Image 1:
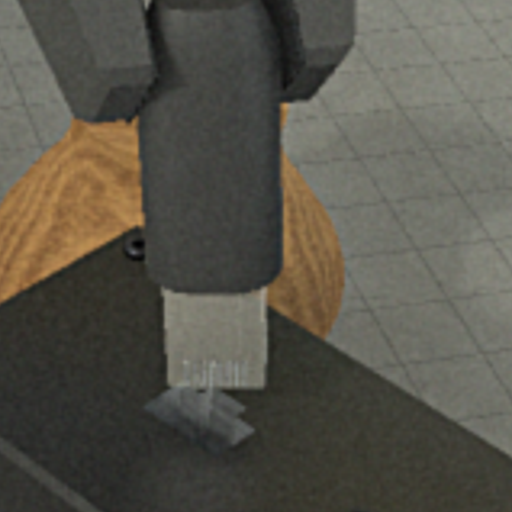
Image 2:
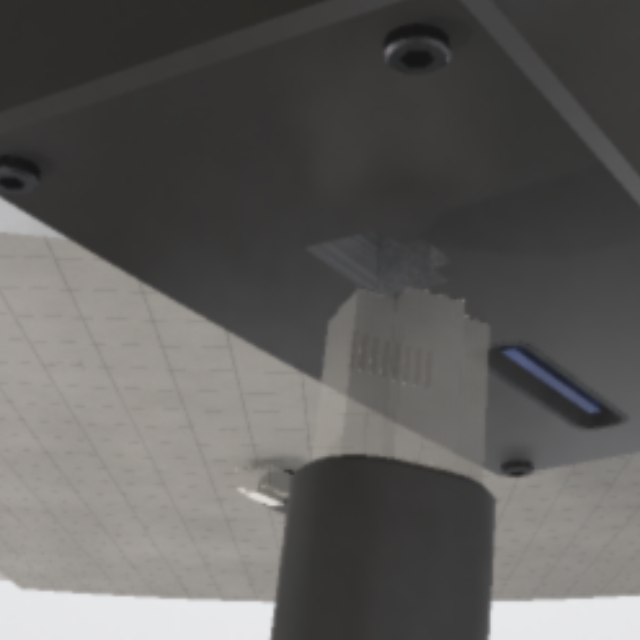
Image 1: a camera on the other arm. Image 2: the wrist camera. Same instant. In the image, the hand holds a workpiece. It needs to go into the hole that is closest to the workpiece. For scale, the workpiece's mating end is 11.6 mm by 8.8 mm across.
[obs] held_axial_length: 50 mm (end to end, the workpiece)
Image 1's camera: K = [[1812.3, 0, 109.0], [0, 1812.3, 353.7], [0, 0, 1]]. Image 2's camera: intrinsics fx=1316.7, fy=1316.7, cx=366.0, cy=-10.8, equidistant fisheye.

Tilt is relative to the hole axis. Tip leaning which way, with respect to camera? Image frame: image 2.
Away from the camera.

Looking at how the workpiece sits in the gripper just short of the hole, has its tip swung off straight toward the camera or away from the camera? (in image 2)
Its tip has swung 6.9° away from the camera.

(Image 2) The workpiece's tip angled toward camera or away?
away

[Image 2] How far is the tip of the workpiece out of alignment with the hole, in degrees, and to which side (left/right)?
4.9 degrees, right

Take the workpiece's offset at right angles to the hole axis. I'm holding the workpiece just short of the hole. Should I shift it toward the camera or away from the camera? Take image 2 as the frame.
I should shift it away from the camera.

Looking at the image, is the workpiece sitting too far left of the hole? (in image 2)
No

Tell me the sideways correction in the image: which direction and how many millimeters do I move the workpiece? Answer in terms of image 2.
Left, 3 mm

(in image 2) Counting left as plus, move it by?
3 mm

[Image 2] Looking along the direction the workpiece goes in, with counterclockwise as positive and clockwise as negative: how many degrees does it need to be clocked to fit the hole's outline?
-37.8°

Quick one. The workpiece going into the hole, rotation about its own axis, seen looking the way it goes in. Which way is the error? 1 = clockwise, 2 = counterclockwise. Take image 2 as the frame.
2

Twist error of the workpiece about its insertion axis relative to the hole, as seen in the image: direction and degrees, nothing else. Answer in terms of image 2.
counterclockwise 37.8°
